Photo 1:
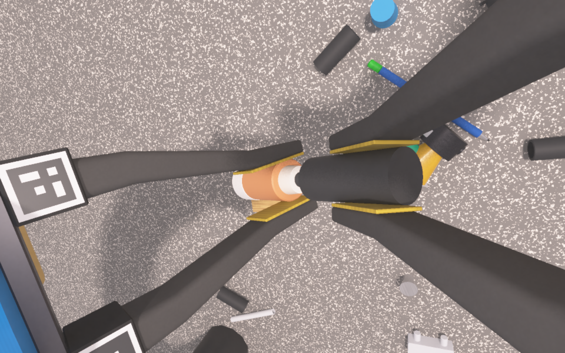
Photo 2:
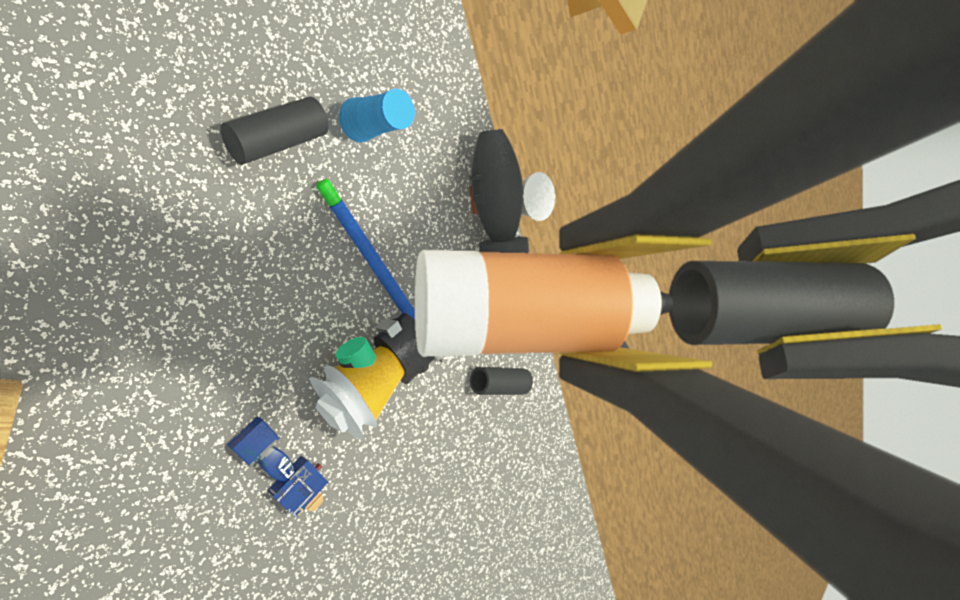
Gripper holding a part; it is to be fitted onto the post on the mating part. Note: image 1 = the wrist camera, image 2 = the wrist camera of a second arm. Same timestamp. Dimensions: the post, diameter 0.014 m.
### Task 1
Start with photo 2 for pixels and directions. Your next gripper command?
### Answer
It's lined up and straight, so push it straight on.
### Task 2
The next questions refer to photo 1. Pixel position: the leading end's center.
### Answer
(315, 179)
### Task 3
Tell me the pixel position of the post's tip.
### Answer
(307, 179)
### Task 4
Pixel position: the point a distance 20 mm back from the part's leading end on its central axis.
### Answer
(350, 177)
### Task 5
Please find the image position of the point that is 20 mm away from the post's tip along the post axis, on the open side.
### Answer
(340, 178)
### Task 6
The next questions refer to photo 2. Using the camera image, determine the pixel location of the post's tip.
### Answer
(667, 303)
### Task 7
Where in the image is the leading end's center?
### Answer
(690, 302)
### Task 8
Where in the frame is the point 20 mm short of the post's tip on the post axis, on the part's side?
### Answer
(747, 303)
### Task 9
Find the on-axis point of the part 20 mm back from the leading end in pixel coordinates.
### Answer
(769, 302)
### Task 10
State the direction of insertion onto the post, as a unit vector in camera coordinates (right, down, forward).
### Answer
[-0.98, 0.00, -0.21]
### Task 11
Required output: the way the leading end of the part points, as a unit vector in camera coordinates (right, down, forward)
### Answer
[-0.98, 0.00, -0.20]
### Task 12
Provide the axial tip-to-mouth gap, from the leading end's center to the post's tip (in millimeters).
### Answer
5.3
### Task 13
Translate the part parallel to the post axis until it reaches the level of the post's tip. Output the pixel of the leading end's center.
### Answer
(668, 302)
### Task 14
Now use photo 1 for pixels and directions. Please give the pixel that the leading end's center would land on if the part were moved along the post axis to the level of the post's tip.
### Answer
(307, 179)
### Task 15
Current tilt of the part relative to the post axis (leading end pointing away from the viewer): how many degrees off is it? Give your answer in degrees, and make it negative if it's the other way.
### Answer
0
